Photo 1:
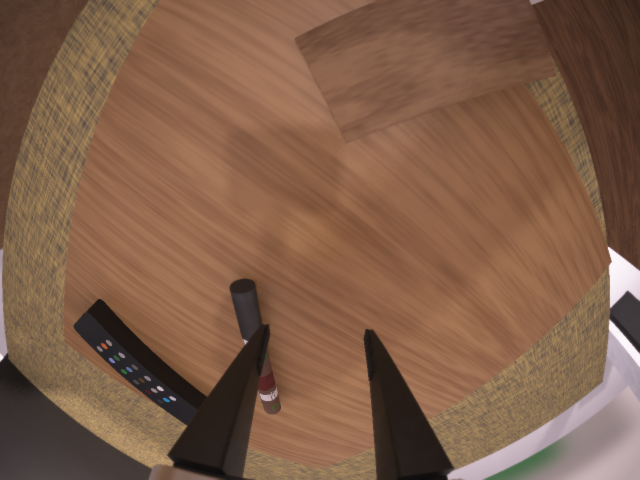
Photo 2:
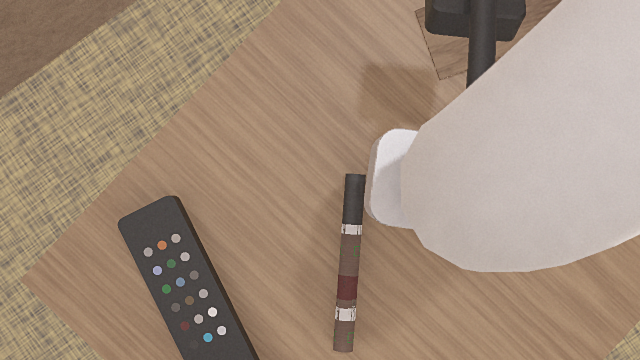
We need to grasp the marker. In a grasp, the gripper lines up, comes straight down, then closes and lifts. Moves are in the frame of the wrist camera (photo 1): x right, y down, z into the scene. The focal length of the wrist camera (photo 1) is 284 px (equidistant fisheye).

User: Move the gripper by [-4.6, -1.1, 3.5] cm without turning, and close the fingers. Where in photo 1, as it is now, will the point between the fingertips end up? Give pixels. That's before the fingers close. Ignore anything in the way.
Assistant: [245, 296]

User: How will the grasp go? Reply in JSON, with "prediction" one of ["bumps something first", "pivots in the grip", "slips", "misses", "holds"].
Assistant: {"prediction": "holds"}
